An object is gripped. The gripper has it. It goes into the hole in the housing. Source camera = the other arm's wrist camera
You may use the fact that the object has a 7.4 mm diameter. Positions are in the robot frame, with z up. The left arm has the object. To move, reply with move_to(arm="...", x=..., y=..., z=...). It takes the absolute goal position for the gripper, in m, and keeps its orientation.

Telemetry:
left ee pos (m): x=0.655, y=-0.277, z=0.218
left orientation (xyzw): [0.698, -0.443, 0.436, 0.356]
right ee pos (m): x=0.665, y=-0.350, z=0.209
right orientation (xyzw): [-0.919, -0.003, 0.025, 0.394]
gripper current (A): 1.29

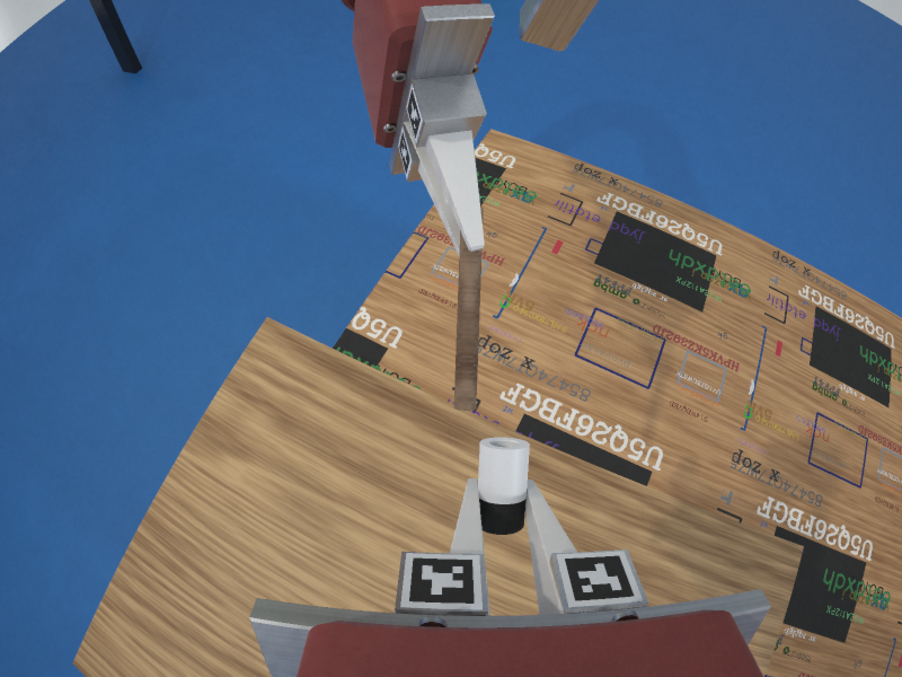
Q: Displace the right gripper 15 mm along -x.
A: move_to(arm="right", x=0.650, y=-0.350, z=0.209)
